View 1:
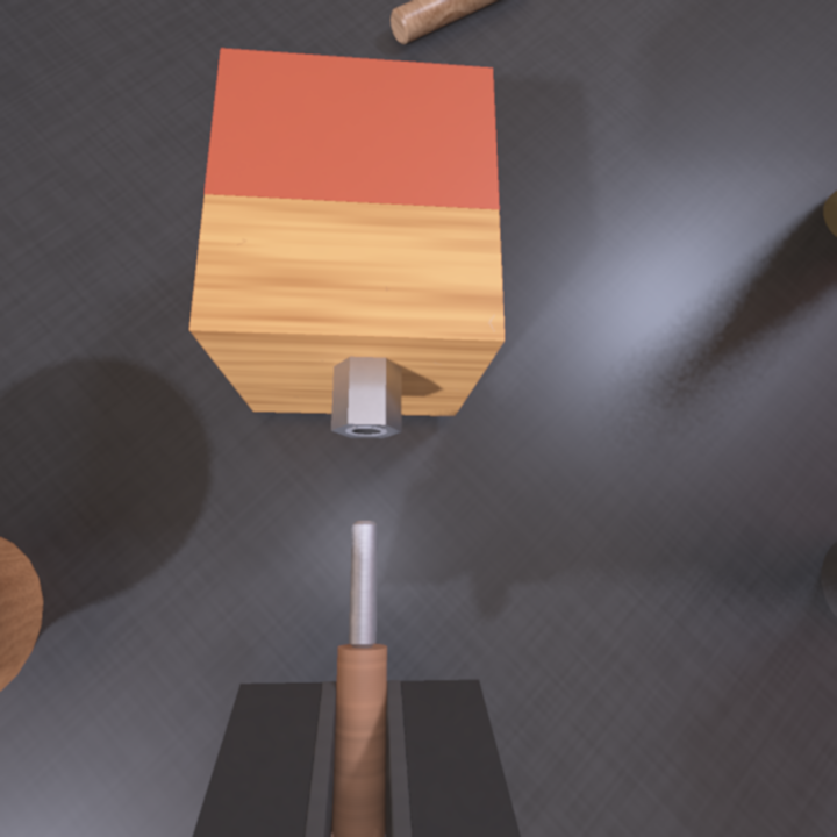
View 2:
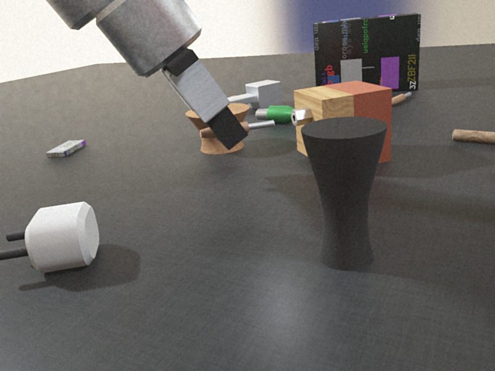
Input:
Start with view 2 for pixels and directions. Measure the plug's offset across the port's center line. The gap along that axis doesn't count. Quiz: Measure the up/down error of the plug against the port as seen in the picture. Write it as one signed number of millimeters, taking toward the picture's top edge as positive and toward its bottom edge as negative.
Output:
-1.1 mm
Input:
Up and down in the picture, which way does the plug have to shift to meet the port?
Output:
Up
